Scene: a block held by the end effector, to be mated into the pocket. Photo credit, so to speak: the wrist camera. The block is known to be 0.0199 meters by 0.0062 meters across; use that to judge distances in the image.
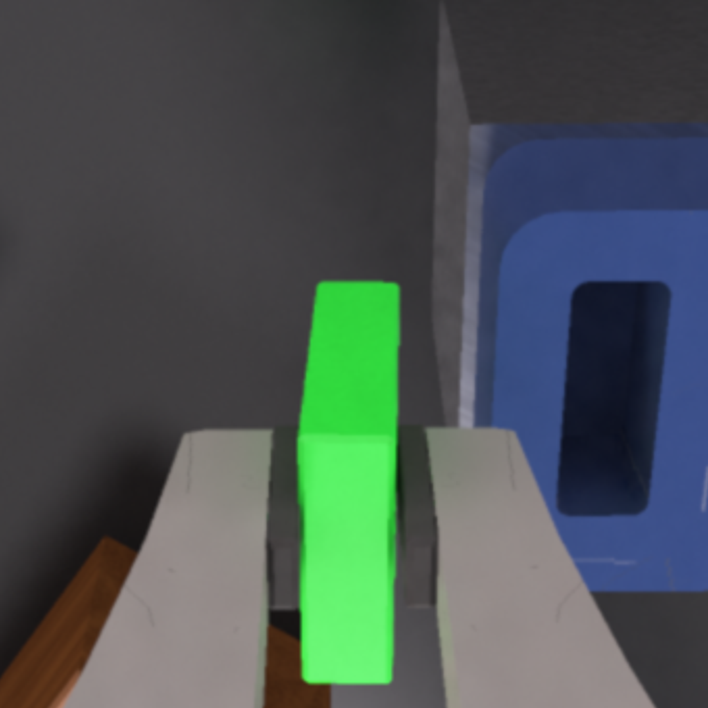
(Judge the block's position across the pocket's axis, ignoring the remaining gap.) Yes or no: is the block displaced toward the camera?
Yes
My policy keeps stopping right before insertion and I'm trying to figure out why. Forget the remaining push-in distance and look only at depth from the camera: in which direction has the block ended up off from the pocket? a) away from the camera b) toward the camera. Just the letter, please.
b
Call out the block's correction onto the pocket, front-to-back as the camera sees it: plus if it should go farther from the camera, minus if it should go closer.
+6.0 mm
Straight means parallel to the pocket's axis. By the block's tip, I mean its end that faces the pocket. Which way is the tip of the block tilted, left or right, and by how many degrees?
Right, 3 degrees
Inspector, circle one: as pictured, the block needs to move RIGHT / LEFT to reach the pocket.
Right
